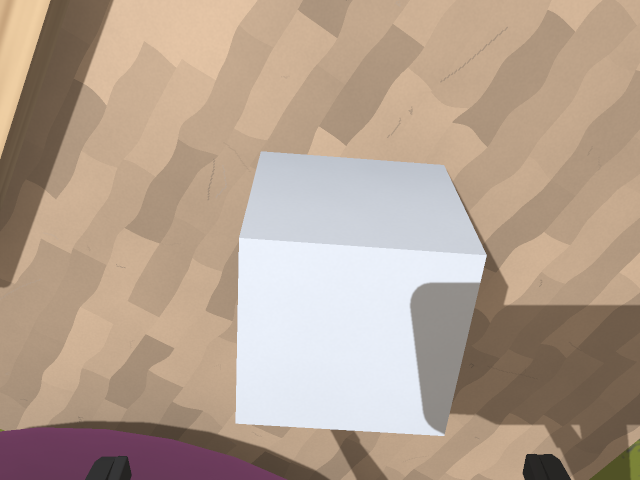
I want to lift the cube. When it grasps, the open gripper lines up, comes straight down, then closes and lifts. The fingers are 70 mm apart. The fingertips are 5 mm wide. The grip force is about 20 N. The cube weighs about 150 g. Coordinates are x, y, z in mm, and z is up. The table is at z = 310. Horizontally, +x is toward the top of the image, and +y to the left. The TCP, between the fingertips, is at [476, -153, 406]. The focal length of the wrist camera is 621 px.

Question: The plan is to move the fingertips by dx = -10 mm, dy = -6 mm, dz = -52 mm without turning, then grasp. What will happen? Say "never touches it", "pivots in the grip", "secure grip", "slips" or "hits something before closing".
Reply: secure grip
